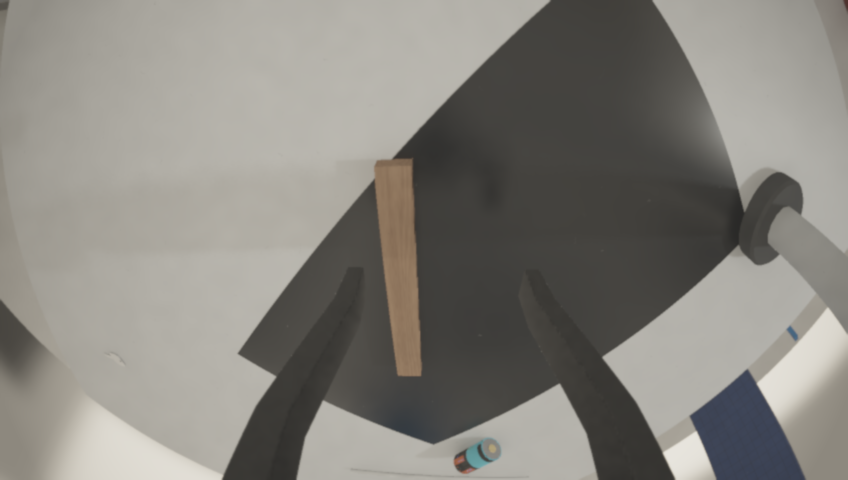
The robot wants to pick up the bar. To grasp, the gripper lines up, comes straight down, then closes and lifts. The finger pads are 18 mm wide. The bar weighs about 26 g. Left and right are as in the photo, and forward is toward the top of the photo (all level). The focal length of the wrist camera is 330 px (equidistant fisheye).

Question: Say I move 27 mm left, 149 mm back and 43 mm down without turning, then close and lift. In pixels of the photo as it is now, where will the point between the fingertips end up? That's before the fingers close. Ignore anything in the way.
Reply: [405, 380]

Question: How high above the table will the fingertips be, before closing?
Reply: 7 mm

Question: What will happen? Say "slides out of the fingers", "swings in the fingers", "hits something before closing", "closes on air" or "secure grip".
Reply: closes on air

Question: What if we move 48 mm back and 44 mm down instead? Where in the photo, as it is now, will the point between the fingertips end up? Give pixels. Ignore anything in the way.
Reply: [439, 297]

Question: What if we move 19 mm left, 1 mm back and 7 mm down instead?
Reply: [405, 274]
